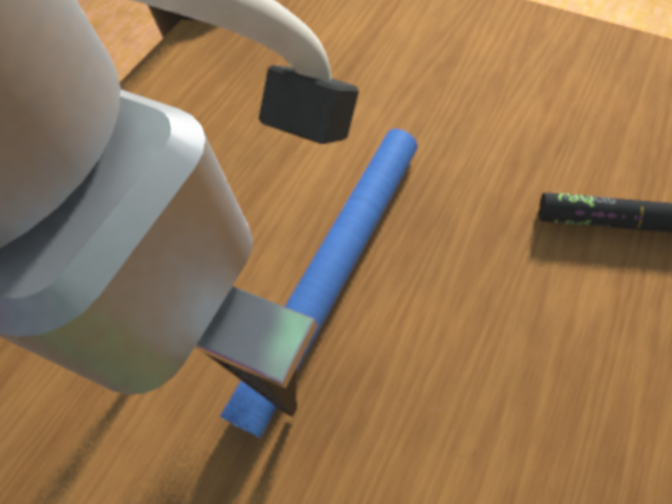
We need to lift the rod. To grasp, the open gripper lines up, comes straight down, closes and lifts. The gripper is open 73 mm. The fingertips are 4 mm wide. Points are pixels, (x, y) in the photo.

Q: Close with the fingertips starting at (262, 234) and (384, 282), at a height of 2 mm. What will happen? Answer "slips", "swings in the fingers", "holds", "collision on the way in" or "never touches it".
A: holds
